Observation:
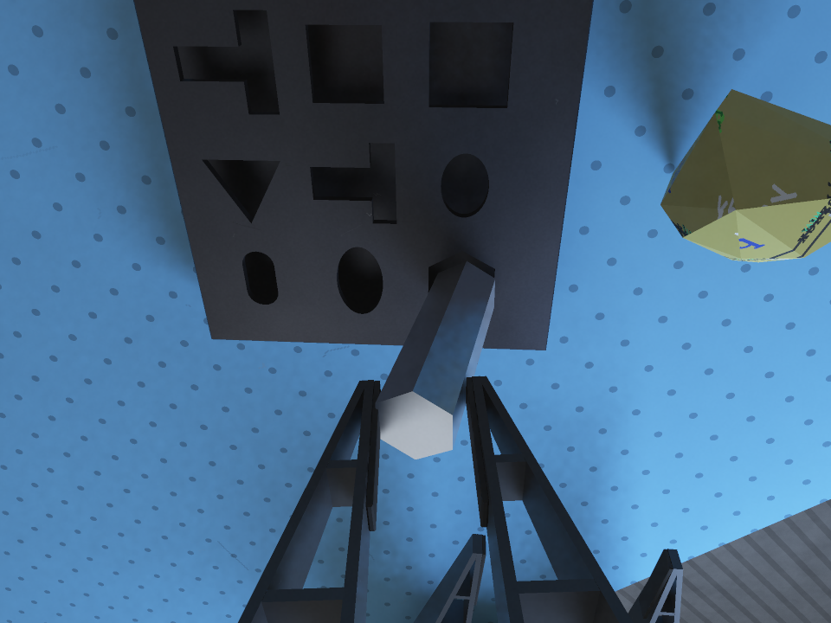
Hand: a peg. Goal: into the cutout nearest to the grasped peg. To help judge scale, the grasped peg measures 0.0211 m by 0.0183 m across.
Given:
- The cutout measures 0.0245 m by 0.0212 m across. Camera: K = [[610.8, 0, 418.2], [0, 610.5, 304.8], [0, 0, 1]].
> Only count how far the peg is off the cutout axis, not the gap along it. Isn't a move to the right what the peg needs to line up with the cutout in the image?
No
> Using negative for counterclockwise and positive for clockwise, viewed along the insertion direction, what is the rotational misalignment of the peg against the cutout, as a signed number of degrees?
-2°
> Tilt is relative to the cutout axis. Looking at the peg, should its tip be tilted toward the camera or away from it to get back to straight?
toward
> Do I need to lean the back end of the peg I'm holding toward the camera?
No.
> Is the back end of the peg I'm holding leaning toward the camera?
Yes.
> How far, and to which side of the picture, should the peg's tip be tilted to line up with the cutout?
11° to the left
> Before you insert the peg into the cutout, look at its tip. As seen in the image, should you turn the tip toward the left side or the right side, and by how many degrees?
The left side, 11 degrees
